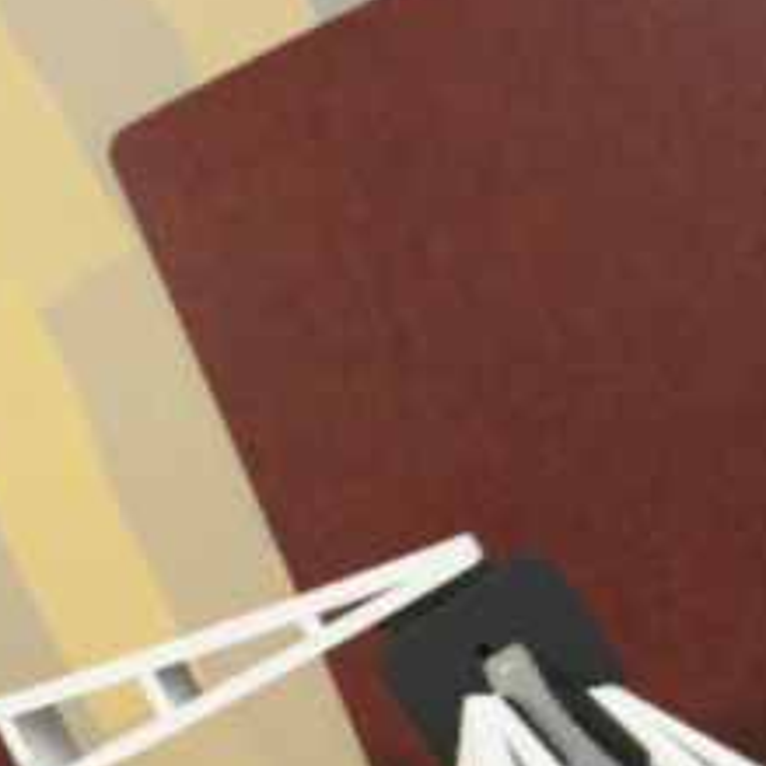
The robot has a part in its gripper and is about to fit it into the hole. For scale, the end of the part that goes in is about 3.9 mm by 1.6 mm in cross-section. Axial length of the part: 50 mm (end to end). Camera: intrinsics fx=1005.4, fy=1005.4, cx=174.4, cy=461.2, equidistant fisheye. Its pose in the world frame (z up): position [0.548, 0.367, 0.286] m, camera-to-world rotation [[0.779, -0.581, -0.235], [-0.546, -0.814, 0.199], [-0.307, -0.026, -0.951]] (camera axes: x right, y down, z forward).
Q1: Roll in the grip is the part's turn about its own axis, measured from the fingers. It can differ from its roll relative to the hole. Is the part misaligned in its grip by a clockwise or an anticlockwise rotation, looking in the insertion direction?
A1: Anticlockwise
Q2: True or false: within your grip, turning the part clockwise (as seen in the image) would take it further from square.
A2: False
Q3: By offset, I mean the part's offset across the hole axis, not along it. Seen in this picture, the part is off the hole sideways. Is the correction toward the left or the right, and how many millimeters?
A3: Toward the left, 1.4 mm
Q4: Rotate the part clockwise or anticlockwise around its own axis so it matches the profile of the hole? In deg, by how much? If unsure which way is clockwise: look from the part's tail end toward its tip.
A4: Can't tell exactly from this view: probably between 1° anticlockwise and 34° anticlockwise. A closer look or another angle would help.
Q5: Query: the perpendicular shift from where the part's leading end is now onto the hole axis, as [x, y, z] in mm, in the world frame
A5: [-1.1, 1.0, 0.1]
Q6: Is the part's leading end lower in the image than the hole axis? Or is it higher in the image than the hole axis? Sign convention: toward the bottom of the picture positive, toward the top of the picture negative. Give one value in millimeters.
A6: 0.2
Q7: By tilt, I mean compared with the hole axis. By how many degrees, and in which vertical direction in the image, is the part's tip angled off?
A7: 14° up
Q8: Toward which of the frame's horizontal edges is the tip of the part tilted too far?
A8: Toward the top edge
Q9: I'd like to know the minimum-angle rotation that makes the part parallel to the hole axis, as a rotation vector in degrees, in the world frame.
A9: [-17, 0, 2]
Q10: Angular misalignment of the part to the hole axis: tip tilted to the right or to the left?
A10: Left
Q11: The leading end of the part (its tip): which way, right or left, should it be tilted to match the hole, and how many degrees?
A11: Right, 9°
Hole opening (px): (487, 656)
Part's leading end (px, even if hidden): (498, 660)
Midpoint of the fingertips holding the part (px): (538, 730)
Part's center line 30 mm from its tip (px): (556, 741)
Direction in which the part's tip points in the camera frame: [0.06, -0.15, 0.99]
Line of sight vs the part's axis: 25°
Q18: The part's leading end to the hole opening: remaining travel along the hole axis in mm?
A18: Unclear from nearly end-on: probably 0 to 14 mm. A look from the side would settle it.
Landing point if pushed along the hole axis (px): (496, 657)
